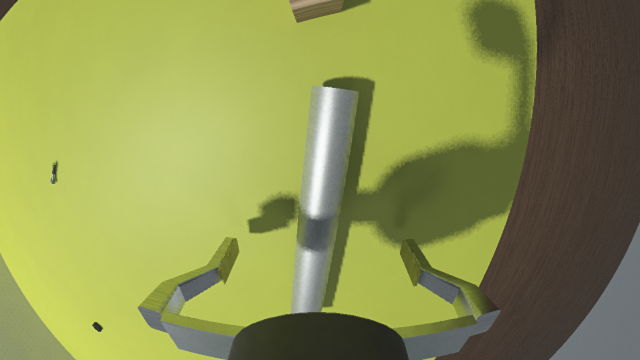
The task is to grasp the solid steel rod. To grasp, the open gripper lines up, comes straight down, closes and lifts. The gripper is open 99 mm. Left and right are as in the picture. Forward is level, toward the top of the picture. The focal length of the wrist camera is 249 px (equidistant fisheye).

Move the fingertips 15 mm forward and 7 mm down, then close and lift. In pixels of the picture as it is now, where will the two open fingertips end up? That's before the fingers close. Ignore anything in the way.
(237, 218) and (401, 220)

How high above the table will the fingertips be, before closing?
10 mm

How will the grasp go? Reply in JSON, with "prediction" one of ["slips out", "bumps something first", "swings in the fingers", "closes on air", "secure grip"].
{"prediction": "secure grip"}

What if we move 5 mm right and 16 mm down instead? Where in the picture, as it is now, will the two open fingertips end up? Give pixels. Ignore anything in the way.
(252, 231) and (401, 231)

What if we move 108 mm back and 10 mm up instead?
(261, 350) and (378, 351)

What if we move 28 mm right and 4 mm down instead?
(283, 242) and (438, 239)

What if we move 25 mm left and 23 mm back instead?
(210, 269) and (357, 275)

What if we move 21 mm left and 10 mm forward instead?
(205, 229) and (369, 234)
